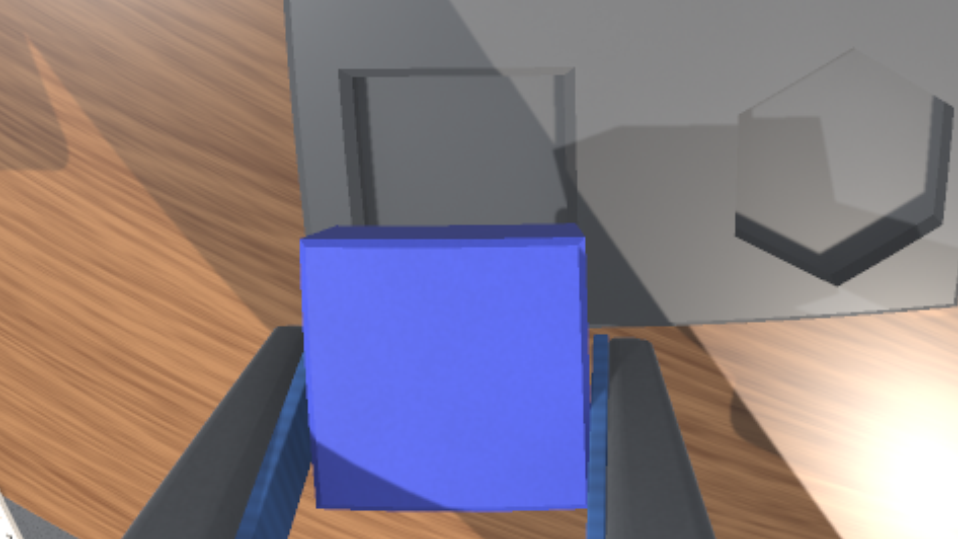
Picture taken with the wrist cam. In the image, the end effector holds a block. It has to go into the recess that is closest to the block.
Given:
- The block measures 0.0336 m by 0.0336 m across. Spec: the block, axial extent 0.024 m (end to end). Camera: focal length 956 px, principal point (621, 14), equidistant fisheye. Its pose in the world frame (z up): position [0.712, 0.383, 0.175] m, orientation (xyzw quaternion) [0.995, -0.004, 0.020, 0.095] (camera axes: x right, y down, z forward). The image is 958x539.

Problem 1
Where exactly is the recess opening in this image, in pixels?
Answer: (460, 181)
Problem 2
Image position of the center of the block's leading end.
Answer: (459, 342)
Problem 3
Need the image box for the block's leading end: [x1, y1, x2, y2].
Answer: [344, 229, 575, 447]
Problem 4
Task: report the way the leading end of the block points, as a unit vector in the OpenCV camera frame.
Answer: [-0.10, 0.15, 0.98]
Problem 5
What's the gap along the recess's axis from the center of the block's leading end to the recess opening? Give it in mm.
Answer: 45.4 mm
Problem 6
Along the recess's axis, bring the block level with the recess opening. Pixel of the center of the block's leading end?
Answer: (488, 217)
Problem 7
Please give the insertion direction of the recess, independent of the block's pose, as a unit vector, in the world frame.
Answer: [0.00, 0.00, -1.00]
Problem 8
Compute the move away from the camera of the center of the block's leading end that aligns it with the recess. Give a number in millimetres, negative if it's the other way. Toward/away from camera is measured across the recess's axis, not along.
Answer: -5.5
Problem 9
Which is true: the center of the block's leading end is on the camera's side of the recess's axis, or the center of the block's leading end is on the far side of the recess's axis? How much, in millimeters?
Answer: Far side, 5.5 mm
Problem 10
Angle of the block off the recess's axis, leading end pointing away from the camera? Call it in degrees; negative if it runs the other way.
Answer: 20
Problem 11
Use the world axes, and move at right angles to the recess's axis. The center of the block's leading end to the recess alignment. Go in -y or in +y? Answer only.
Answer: +y
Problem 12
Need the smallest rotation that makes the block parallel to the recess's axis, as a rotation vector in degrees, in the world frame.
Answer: [19, -4, 0]
